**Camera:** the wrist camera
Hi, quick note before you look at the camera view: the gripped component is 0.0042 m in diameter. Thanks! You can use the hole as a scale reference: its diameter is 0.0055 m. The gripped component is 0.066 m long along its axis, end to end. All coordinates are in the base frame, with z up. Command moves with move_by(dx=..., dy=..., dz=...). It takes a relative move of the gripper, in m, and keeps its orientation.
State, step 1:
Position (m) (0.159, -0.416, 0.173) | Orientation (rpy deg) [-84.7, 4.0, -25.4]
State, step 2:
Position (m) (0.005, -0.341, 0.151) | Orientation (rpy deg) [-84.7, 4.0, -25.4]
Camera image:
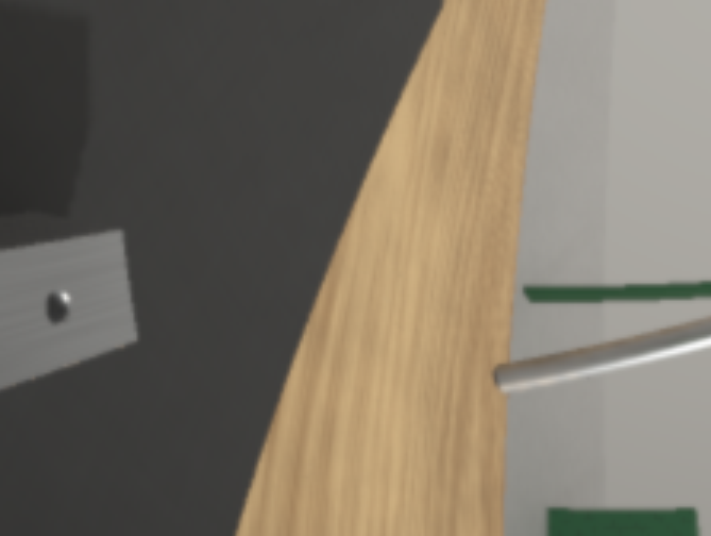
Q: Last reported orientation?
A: [-84.7, 4.0, -25.4]
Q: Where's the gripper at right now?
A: (0.005, -0.341, 0.151)
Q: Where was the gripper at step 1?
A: (0.159, -0.416, 0.173)
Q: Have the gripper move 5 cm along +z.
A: move_by(dx=0.000, dy=0.000, dz=0.050)
